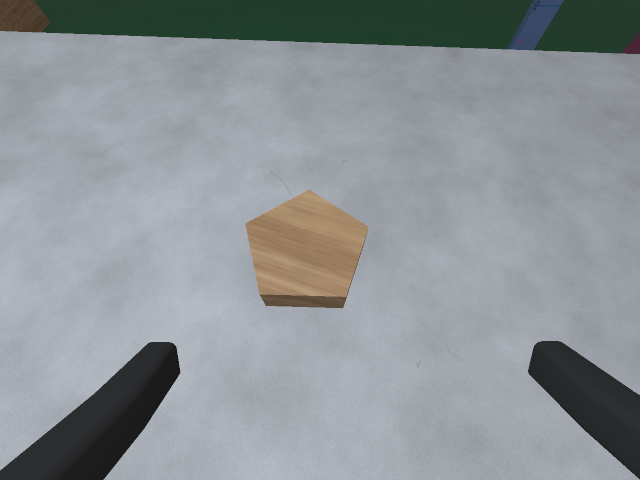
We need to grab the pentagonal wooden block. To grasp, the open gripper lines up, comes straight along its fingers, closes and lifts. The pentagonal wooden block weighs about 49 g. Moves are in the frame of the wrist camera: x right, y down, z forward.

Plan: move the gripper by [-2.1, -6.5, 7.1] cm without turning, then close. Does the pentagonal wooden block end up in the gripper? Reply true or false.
false

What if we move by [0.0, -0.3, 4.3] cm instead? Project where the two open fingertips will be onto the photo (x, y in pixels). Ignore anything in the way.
[228, 311] and [457, 311]

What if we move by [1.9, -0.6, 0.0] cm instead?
[247, 336] and [599, 335]

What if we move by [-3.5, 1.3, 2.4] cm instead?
[112, 368] and [382, 367]

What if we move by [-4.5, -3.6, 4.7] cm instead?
[125, 232] and [348, 232]

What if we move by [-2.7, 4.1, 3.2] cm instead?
[146, 434] and [398, 433]

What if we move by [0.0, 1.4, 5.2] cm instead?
[234, 344] and [447, 343]

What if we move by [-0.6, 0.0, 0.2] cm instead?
[161, 357] and [505, 356]

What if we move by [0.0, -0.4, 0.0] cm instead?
[178, 343] and [530, 342]
